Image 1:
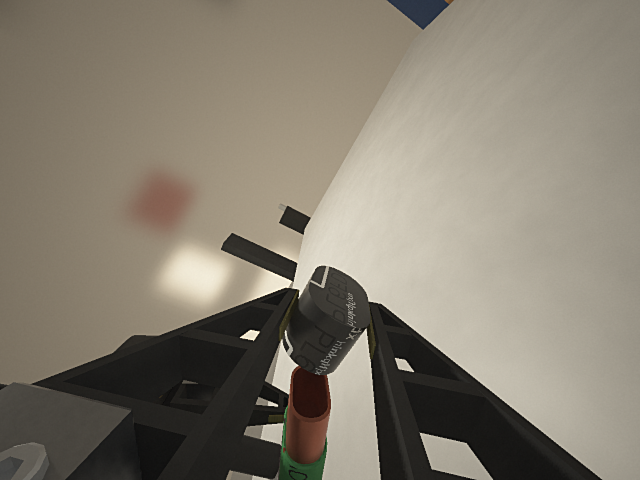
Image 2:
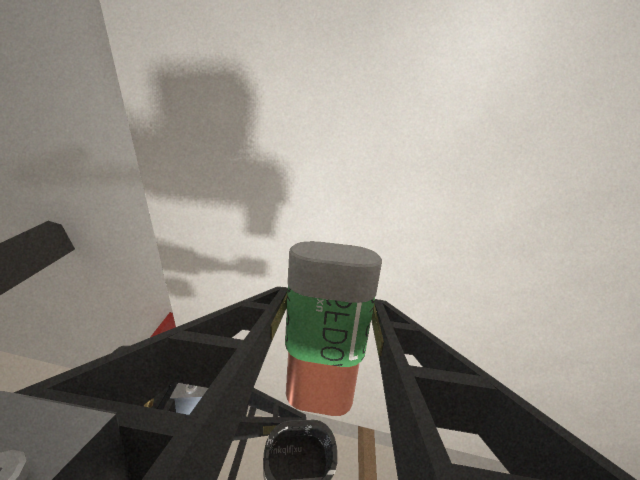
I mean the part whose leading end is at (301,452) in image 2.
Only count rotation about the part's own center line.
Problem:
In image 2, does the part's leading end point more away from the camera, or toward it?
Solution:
toward
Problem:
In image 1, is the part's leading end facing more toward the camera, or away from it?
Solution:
away
